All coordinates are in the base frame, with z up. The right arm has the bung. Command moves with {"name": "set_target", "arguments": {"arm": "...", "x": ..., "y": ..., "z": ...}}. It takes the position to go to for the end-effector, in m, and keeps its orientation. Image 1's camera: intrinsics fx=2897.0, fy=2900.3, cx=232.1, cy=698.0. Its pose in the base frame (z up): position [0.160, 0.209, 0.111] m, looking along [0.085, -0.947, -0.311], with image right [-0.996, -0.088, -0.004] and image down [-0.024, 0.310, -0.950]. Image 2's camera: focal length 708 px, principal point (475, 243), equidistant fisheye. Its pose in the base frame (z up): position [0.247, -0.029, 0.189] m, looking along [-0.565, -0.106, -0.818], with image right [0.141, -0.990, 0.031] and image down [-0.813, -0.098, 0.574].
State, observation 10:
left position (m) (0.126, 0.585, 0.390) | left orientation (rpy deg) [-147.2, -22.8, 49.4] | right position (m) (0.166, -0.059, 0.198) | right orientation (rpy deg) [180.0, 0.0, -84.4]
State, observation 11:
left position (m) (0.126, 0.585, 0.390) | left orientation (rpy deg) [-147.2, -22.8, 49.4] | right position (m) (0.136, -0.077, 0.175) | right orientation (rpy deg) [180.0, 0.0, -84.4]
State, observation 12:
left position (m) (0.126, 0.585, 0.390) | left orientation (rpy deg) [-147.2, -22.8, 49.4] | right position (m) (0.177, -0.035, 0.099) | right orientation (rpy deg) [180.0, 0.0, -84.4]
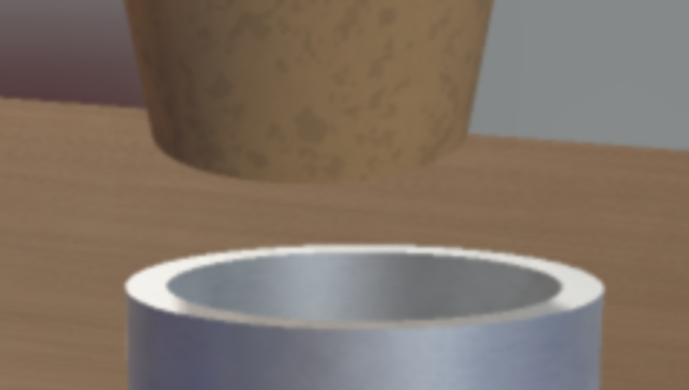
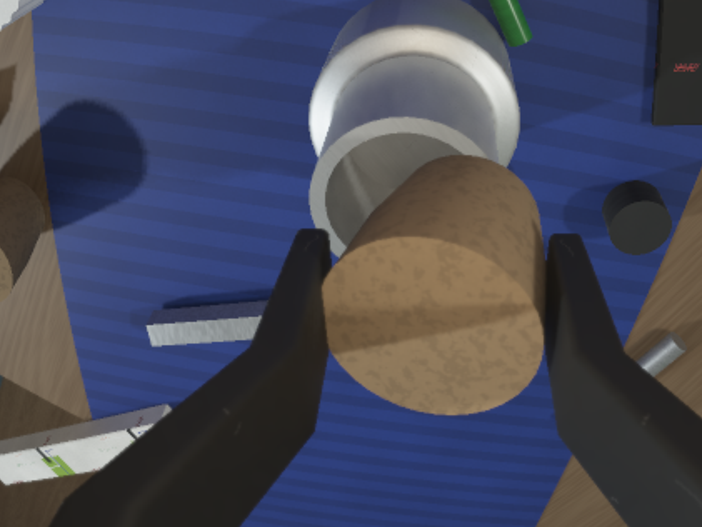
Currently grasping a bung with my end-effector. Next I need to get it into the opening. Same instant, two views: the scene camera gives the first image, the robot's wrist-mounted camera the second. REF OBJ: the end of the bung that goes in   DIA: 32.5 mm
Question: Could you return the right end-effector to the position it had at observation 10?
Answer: {"name": "set_target", "arguments": {"arm": "right", "x": 0.166, "y": -0.059, "z": 0.198}}
